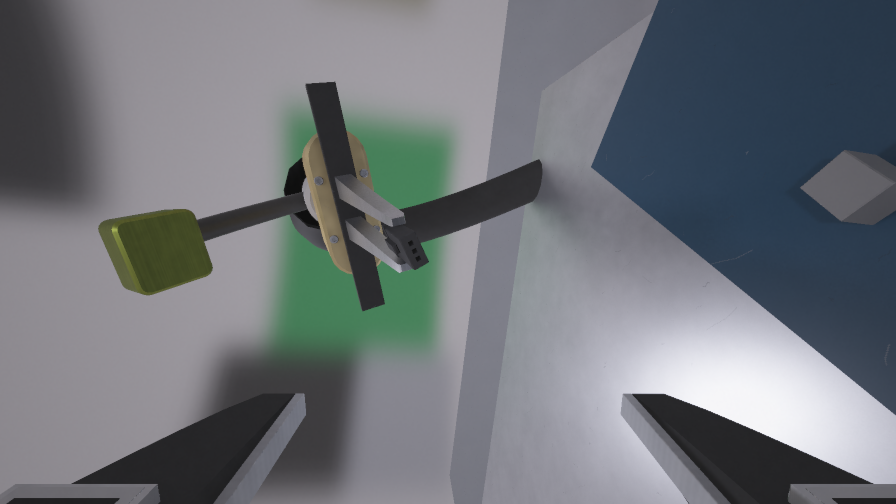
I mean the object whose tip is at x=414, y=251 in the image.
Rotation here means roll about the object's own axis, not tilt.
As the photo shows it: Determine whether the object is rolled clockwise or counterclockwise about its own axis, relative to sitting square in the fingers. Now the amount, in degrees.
15 deg counterclockwise

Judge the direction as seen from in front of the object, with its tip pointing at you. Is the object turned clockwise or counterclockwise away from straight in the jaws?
Counterclockwise
